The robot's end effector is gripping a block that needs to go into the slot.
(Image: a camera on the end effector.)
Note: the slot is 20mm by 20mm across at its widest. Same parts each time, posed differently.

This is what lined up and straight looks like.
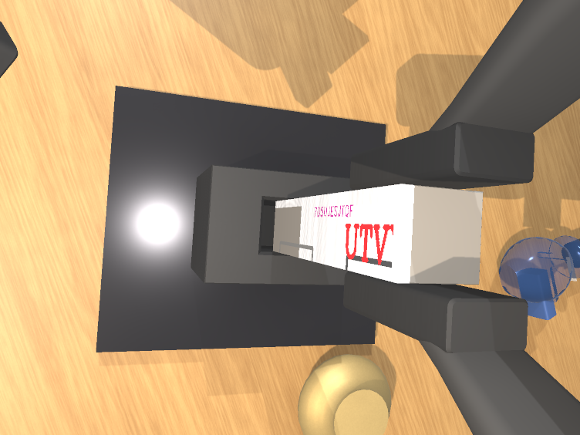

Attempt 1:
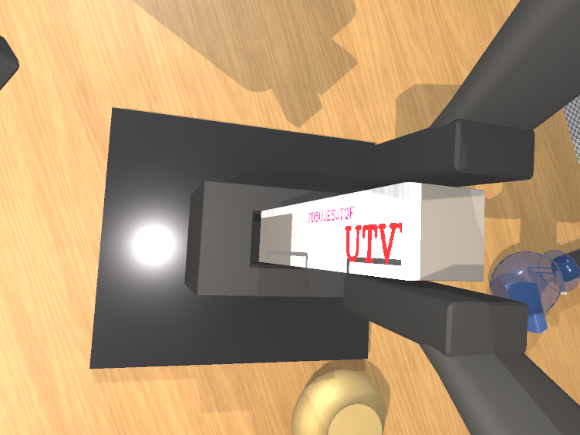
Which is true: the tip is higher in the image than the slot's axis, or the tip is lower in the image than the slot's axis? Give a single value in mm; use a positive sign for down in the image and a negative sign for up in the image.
-0.9
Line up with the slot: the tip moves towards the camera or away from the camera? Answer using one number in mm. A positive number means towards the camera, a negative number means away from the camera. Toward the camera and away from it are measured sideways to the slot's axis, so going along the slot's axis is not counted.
-3.3
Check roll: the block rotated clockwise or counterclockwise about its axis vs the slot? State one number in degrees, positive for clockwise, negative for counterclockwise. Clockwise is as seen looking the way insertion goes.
0
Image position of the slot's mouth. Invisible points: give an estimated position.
(278, 240)

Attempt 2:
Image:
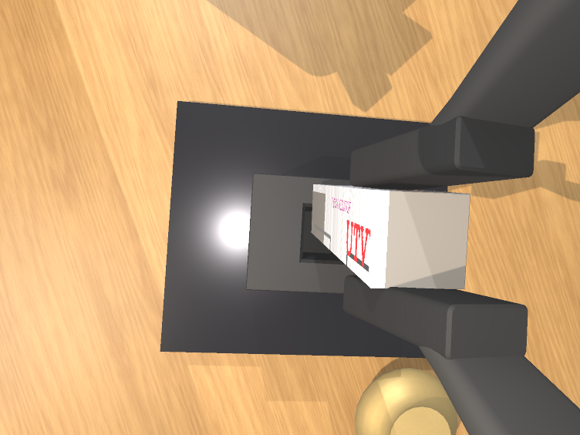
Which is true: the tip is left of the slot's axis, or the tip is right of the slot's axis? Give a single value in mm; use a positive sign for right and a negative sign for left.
1.2
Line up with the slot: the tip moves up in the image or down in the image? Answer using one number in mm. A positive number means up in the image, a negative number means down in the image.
-9.3
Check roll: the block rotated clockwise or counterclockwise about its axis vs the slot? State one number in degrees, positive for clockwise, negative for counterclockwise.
-2
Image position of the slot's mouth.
(330, 234)

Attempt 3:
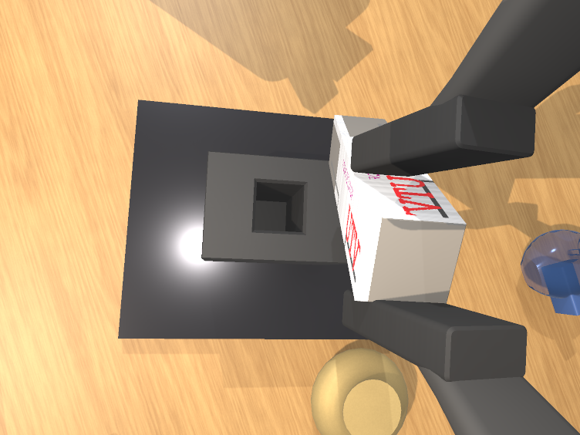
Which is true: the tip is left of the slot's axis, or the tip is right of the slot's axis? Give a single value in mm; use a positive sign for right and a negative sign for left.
22.5
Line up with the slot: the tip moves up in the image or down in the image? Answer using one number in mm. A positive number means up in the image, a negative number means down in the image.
-19.5
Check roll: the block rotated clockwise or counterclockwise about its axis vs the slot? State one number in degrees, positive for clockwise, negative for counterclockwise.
0
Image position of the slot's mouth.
(280, 206)

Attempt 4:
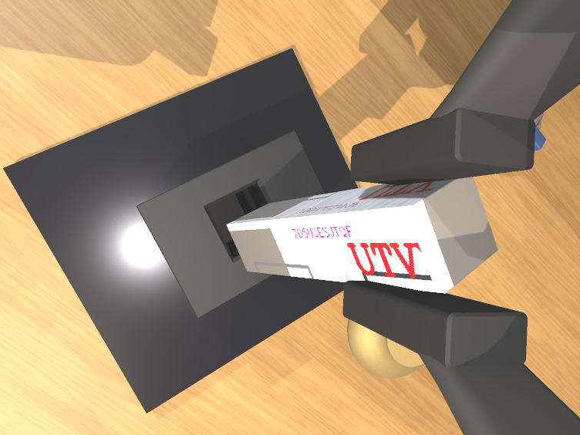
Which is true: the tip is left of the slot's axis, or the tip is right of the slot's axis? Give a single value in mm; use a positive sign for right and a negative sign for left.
3.2
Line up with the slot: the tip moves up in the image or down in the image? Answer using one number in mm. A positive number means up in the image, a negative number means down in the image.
5.8
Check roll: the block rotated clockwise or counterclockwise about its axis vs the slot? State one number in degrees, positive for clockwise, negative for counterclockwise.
3
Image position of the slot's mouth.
(246, 220)

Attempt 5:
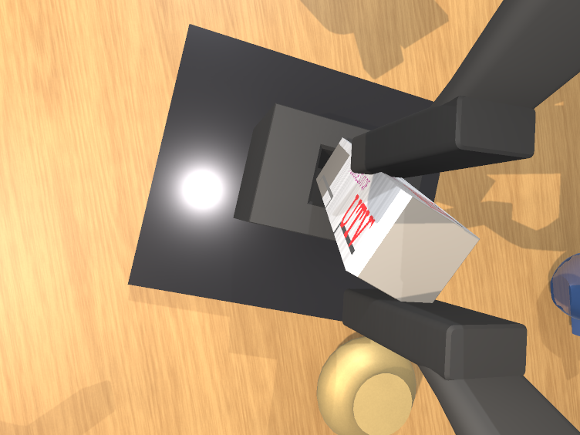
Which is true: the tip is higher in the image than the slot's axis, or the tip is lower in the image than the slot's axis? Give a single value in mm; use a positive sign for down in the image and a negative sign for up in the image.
-3.1
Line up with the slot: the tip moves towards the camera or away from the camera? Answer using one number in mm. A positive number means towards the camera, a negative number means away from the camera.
2.2
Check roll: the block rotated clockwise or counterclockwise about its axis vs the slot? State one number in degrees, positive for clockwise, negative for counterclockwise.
17
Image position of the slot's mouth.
(342, 181)

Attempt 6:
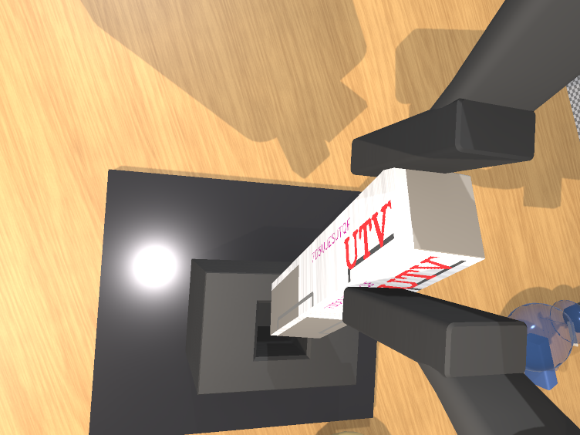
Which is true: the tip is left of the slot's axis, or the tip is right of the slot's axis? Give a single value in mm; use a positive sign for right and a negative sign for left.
0.0
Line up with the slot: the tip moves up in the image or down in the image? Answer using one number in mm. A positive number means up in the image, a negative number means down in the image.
-10.0
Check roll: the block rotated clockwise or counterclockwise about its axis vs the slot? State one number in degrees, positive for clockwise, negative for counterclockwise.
5
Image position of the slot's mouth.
(284, 330)

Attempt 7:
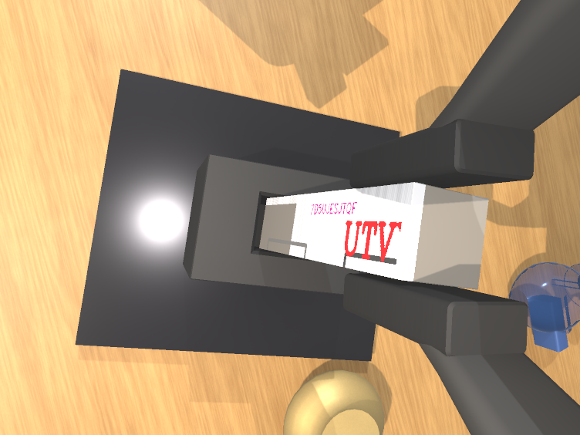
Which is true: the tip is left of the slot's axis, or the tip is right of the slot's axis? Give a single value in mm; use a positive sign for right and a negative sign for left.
0.0
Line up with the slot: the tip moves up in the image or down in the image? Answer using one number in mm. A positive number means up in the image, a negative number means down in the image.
0.1
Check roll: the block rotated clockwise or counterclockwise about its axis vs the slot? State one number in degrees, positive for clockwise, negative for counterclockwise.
1
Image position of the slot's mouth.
(285, 226)
